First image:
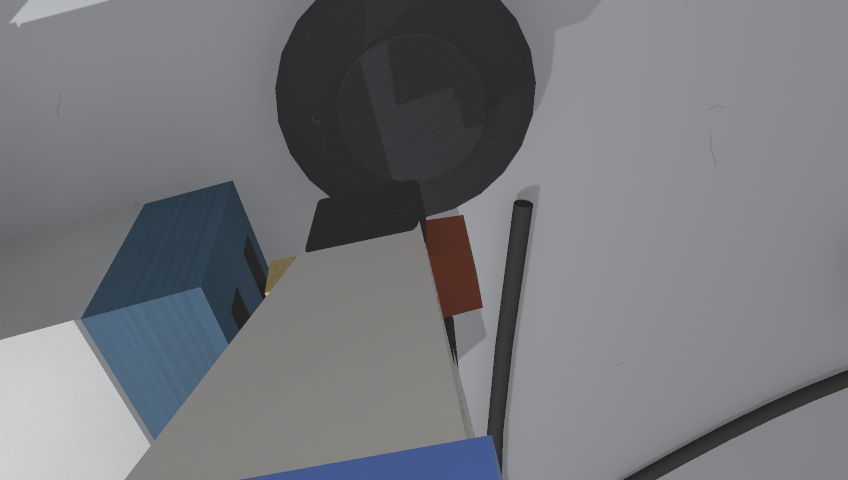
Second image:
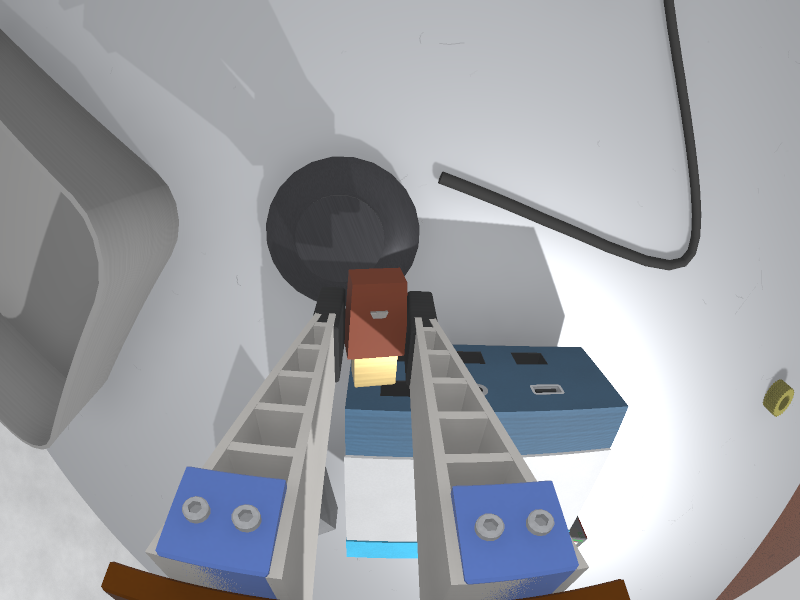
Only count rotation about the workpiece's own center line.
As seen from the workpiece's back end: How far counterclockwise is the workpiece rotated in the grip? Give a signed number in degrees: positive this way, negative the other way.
11

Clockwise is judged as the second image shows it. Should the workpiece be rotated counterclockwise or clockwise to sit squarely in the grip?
clockwise

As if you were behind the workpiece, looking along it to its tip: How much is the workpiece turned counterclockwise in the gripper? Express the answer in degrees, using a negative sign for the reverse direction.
11

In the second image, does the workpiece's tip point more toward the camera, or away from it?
away

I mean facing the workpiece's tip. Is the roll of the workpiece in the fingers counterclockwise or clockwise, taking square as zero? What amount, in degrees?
clockwise, 11 degrees
